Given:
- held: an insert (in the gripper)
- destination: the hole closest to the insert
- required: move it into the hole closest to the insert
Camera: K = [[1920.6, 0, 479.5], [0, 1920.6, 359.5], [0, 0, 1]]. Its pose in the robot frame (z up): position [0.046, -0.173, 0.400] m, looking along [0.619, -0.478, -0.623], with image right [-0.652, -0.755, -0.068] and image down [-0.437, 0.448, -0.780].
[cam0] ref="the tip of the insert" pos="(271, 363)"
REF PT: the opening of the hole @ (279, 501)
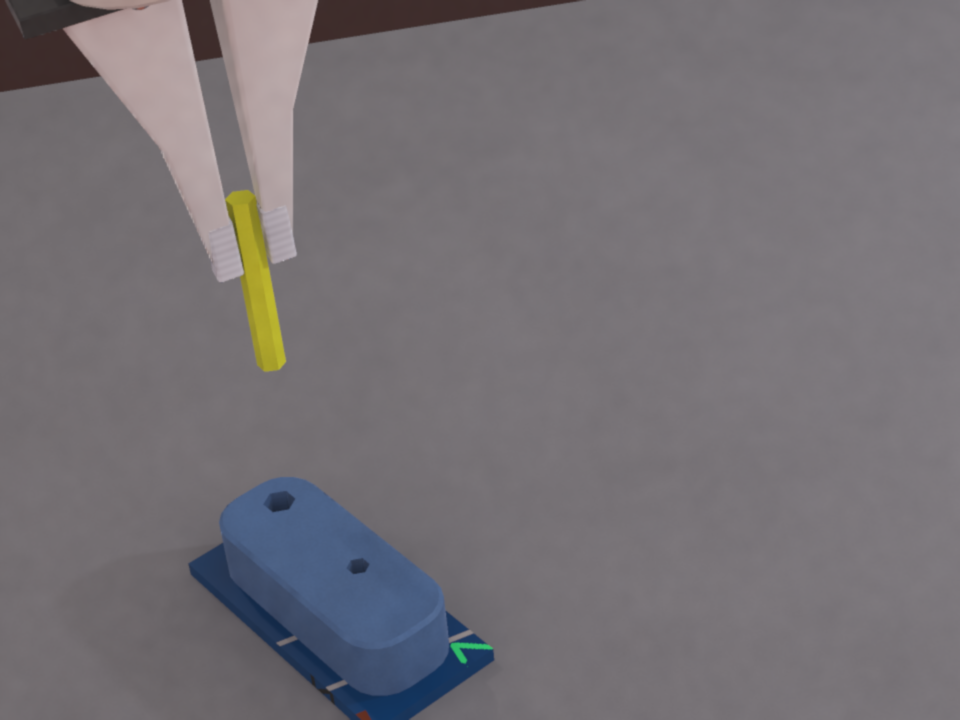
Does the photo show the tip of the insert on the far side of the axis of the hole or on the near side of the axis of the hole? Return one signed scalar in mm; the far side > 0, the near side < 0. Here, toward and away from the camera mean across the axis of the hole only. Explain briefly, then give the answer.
Tip at (271, 363), hole at (279, 501)
Gap along the axis ≈ 43.0 mm
Pushed straight in, it lands at (290, 471)
Its miss has a component of 27.3 px to the far side
Scale that way ≈ 2.16 px/mm
Offset = 27.3 / 2.16 = 12.6 mm
Final answer: 12.6
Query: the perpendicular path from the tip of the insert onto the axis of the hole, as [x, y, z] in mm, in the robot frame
[-8.6, 10.5, 0.0]
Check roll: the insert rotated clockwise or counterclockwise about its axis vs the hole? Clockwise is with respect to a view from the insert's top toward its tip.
Clockwise
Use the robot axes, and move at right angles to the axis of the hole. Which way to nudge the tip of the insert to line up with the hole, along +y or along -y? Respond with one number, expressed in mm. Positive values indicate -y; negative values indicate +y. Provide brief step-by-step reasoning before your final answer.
Move right ≈ -4.9 mm, along [-0.49, -0.87, 0.00]
Move to the far side ≈ -12.7 mm, along [0.87, -0.49, 0.00]
y: -4.9 × -0.87 + -12.7 × -0.49 = 10.5 mm
Final answer: -10.5
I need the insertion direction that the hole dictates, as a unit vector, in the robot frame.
[0.00, 0.00, -1.00]
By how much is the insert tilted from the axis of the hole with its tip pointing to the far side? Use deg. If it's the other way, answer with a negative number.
-2
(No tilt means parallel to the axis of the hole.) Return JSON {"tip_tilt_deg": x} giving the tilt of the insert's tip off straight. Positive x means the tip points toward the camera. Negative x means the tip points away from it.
{"tip_tilt_deg": 2}
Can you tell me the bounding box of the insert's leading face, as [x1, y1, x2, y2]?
[258, 355, 285, 371]
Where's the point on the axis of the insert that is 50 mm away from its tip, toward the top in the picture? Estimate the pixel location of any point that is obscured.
(244, 220)
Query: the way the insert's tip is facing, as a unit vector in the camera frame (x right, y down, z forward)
[0.09, 0.80, 0.59]
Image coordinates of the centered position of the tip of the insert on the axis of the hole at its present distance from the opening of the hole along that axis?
(259, 392)
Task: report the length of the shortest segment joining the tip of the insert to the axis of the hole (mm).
13.6 mm
